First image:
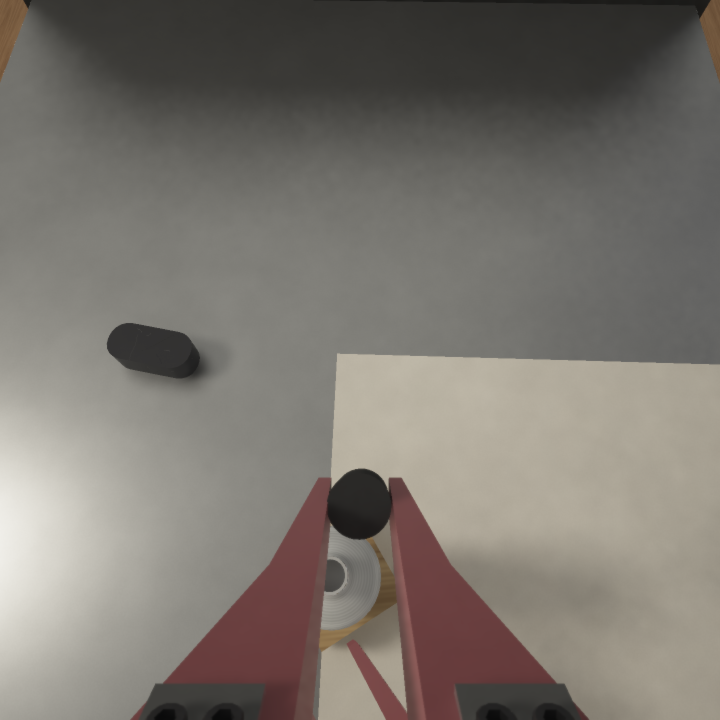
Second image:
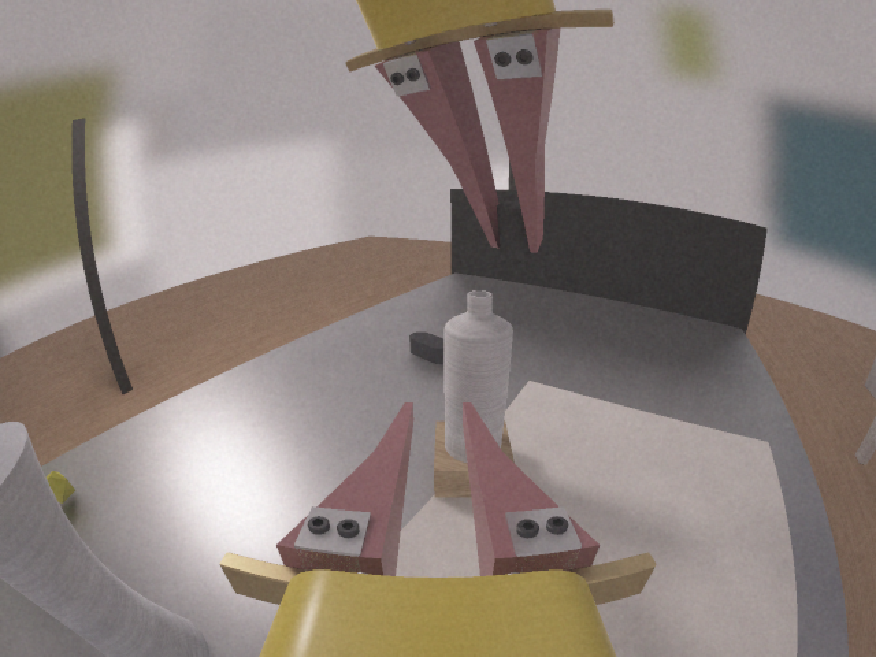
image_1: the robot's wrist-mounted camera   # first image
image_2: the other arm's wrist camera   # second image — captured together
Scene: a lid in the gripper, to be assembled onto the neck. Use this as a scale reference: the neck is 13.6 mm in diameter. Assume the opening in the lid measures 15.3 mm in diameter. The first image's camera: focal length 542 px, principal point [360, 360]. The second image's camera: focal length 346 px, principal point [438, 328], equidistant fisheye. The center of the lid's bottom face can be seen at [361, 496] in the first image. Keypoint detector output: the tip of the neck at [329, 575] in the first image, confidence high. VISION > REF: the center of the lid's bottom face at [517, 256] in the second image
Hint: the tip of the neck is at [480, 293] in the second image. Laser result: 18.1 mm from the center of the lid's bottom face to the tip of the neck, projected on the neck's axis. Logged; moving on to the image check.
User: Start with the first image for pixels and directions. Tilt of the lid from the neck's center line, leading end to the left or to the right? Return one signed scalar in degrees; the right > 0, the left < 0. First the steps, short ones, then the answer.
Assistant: Leading end at [361, 496]
30 mm back along its center line: [358, 505]
If it were straight, that would be at [361, 481]
The difference has a component of 2.3 px to the left
At about 3.35 px/mm, that's 2.3 / 3.35 = 0.7 mm
Its rear end leans asin(0.7 / 30) = 1° that way, so its leading end points to the right
Answer: 1

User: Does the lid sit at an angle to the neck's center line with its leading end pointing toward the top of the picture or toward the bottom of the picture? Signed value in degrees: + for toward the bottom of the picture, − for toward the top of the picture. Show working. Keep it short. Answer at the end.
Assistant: Leading end at [361, 496]
30 mm back along its center line: [358, 505]
If it were straight, that would be at [361, 481]
The difference has a component of 24.2 px toward the bottom of the picture
At about 3.42 px/mm, that's 24.2 / 3.42 = 7.1 mm
Its rear end leans asin(7.1 / 30) = 14° that way, so its leading end points toward the top of the picture
Answer: -14

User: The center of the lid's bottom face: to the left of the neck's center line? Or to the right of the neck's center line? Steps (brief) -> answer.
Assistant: Leading end at [361, 496], neck at [329, 575]
Gap along the axis ≈ 18.1 mm
Pushed straight on, it lands at [361, 503]
Its miss has a component of 30.9 px to the right
Scale that way ≈ 2.68 px/mm
Offset = 30.9 / 2.68 = 11.5 mm
Answer: right

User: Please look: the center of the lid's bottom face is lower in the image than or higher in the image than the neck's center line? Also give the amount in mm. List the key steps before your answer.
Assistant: Leading end at [361, 496], neck at [329, 575]
Gap along the axis ≈ 18.1 mm
Pushed straight on, it lands at [361, 503]
Its miss has a component of 72.2 px toward the top of the picture
Scale that way ≈ 2.82 px/mm
Offset = 72.2 / 2.82 = 25.6 mm
Answer: 25.6 mm higher
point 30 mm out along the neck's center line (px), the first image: [324, 574]
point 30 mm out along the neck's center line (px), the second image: [481, 239]
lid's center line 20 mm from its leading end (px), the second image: [515, 223]
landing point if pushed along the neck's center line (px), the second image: [515, 286]
